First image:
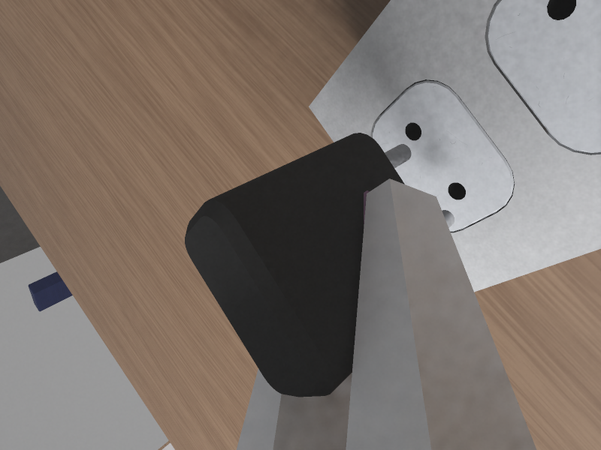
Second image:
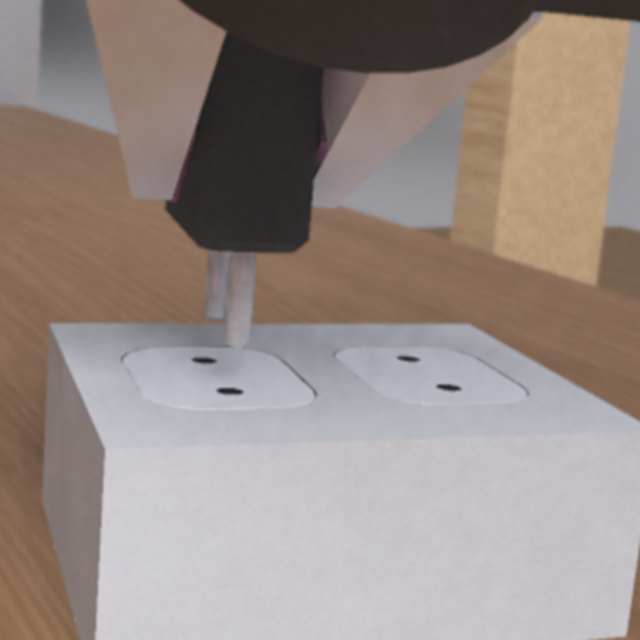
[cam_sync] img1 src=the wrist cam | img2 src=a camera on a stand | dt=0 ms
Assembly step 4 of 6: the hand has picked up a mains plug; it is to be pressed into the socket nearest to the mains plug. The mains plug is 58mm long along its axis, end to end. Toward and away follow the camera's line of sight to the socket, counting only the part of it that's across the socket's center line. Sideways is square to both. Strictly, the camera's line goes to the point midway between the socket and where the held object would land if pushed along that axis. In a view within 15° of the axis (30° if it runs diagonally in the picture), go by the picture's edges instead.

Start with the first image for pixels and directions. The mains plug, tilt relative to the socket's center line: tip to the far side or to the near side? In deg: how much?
0°
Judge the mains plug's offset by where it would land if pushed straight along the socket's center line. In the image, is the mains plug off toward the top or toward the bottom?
Bottom
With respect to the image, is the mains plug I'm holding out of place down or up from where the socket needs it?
down
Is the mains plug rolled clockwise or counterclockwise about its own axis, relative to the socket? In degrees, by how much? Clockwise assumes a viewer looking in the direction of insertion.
3° clockwise
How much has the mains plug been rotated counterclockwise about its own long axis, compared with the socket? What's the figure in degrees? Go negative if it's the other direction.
-3
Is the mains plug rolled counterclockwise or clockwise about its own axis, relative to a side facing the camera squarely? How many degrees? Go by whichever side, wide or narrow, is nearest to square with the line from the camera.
4° clockwise
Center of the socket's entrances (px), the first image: (434, 161)
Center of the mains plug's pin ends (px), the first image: (425, 184)
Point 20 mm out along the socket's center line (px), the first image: (391, 189)
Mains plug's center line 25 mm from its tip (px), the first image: (364, 226)
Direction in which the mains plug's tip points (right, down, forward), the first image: [0.69, -0.41, 0.60]
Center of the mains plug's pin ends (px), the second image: (225, 331)
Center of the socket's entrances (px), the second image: (216, 375)
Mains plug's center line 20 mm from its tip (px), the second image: (233, 216)
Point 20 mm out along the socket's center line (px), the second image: (224, 264)
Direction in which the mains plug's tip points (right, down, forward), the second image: [-0.09, 0.98, 0.20]
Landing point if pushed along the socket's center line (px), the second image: (222, 381)
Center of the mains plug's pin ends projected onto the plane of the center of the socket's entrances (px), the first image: (443, 172)
